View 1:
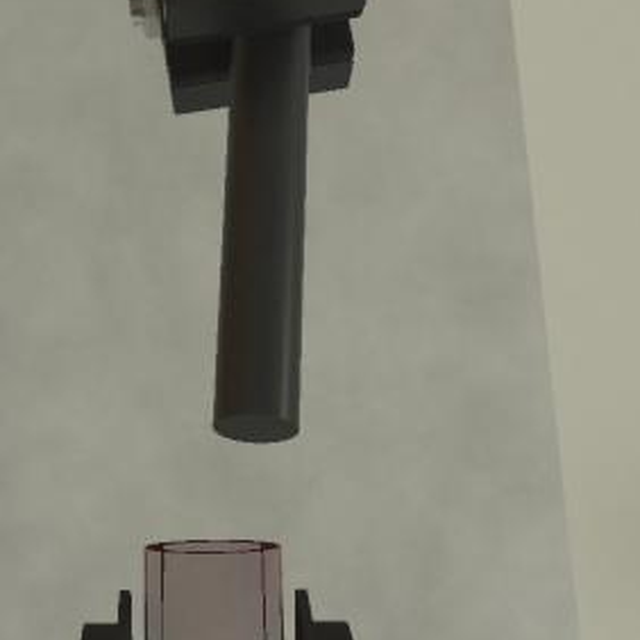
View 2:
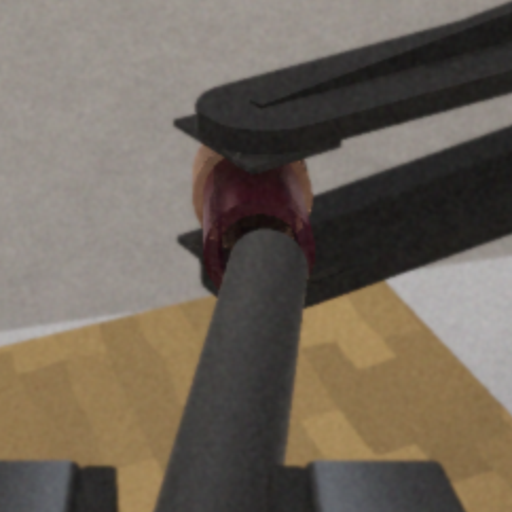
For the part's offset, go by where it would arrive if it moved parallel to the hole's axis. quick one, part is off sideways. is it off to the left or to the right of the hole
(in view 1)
to the right
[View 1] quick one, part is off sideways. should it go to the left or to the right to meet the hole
to the left
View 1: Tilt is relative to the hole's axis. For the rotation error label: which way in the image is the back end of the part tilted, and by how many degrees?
Right, 4°
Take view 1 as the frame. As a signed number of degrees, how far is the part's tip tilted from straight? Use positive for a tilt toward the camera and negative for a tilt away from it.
+10°
